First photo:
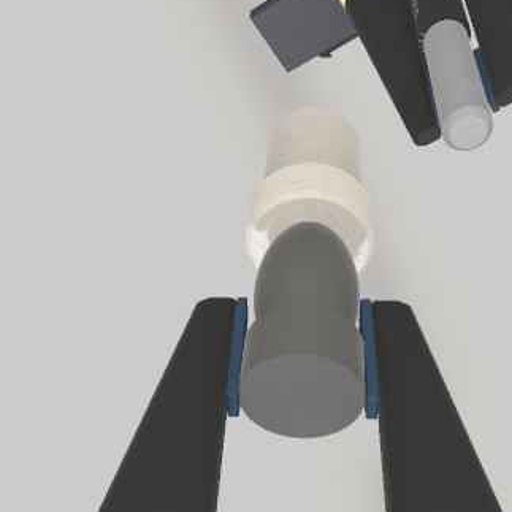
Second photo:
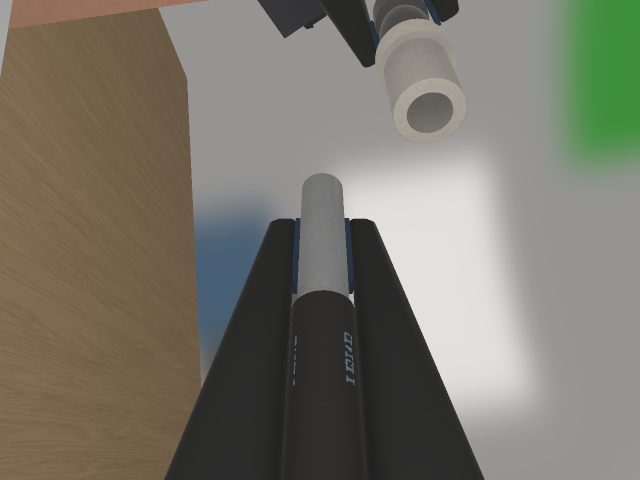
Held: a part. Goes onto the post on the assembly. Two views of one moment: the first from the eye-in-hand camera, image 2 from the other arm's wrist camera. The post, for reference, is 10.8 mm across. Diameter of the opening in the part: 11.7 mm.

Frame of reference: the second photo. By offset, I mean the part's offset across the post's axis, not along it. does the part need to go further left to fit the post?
yes
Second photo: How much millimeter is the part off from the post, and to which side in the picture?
30 mm to the right
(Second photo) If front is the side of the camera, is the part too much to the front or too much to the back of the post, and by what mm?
Too much to the front, 12 mm.
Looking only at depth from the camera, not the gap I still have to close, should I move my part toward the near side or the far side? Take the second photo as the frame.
Toward the far side.
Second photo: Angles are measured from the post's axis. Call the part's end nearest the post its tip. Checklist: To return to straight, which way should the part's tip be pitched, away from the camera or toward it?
The tip should be pitched 3° toward the camera.
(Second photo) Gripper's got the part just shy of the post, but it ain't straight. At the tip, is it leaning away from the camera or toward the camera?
Away
